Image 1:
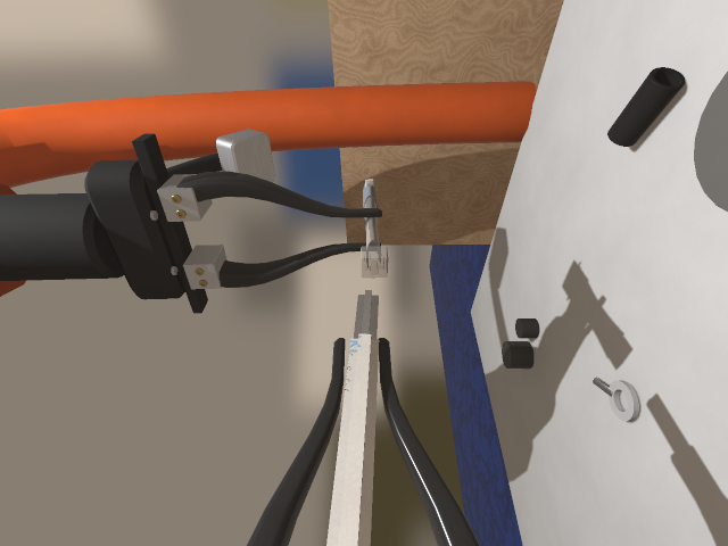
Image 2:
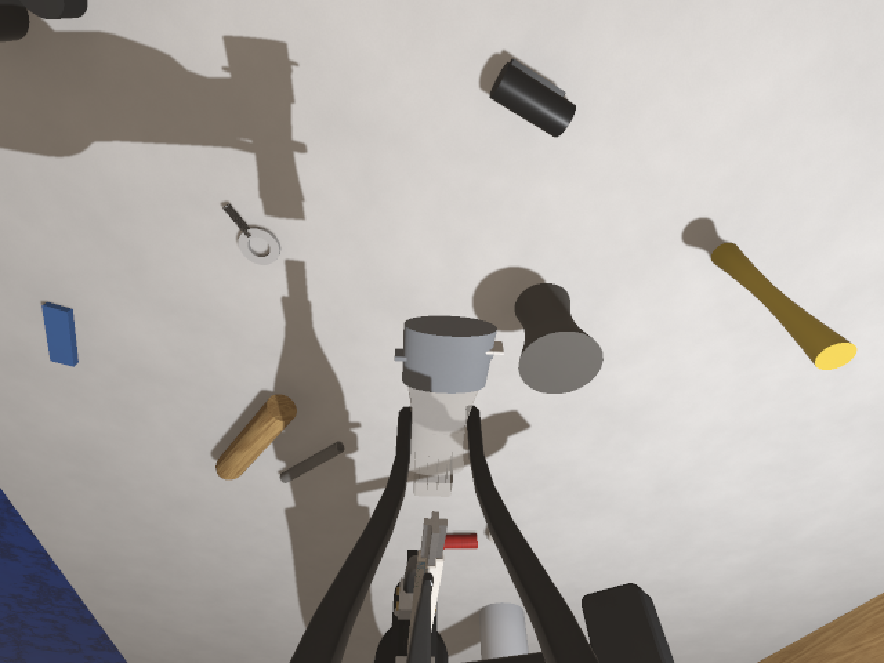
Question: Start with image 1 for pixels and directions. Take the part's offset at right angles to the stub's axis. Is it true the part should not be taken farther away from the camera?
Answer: Yes
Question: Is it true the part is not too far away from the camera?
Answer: No
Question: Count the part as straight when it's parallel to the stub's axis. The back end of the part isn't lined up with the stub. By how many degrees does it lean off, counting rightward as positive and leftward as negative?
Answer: -5°
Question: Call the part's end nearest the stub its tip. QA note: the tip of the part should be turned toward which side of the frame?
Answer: Left
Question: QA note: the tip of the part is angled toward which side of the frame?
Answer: Right
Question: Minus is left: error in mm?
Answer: 2 mm
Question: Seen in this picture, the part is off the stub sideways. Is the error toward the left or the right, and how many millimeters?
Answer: Toward the right, 2 mm
